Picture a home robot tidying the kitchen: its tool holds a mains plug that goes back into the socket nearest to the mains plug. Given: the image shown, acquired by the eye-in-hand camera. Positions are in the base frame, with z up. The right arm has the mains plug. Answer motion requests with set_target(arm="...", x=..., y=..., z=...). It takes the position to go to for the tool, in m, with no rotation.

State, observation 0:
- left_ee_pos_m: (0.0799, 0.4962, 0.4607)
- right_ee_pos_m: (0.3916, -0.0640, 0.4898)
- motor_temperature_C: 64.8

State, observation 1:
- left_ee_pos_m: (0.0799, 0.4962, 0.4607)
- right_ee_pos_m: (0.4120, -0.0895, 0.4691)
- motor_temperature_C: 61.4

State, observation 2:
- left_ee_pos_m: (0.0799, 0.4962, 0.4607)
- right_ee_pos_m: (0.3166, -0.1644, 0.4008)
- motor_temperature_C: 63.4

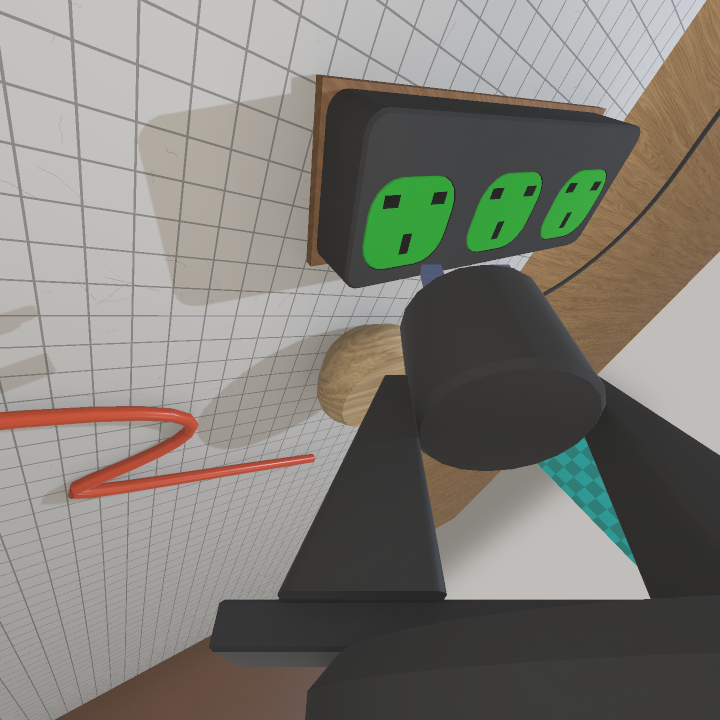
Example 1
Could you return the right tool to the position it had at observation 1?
set_target(arm="right", x=0.4120, y=-0.0895, z=0.4691)

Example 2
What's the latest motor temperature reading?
63.4 C

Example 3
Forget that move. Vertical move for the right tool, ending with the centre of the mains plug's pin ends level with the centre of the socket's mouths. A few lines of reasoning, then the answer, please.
Now at (0.3166, -0.1644, 0.4008)
Move by (0.0000, 0.0000, -0.0318)
x: 0.3166 + 0.0000 = 0.3166
y: -0.1644 + 0.0000 = -0.1644
z: 0.4008 - 0.0318 = 0.3690
=> set_target(arm="right", x=0.3166, y=-0.1644, z=0.3690)

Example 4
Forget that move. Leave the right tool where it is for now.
set_target(arm="right", x=0.3166, y=-0.1644, z=0.4008)
